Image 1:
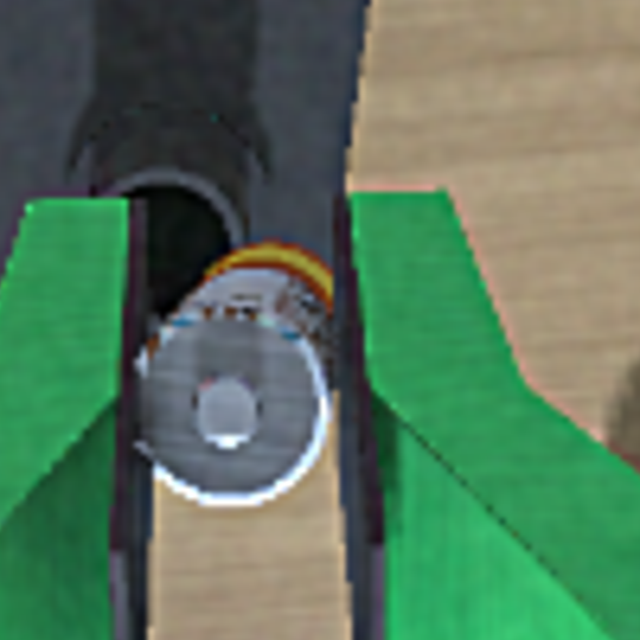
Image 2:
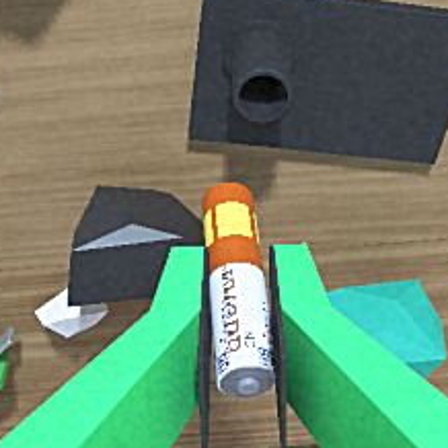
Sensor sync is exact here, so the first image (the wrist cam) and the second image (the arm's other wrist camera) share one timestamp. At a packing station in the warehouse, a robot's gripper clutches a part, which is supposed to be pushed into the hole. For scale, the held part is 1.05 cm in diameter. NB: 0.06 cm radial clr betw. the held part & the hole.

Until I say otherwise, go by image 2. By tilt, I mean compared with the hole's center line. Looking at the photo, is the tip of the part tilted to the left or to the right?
To the left.
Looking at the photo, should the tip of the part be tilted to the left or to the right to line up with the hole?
To the right.
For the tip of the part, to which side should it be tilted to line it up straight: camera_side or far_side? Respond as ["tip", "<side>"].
["tip", "far_side"]
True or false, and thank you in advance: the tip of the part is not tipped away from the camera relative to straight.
True
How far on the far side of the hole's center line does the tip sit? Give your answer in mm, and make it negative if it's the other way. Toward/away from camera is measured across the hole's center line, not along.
2.2
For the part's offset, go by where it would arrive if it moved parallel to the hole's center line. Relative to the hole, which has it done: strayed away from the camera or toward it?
away
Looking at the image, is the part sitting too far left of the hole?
Yes
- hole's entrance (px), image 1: (162, 250)
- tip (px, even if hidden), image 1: (272, 315)
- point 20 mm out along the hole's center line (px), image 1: (155, 302)
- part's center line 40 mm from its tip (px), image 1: (233, 395)
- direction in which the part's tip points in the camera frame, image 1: [0.05, -0.07, 1.00]
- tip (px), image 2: (227, 199)
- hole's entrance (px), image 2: (263, 97)
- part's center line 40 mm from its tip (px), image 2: (245, 363)
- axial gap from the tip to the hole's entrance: 35.8 mm
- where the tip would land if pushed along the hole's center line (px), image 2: (226, 106)
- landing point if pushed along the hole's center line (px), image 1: (265, 219)
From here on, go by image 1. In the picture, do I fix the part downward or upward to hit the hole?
Fix it downward in the picture.
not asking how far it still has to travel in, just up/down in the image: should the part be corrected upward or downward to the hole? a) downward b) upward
a
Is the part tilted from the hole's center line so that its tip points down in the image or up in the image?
down
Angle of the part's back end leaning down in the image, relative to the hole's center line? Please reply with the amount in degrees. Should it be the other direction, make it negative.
-7
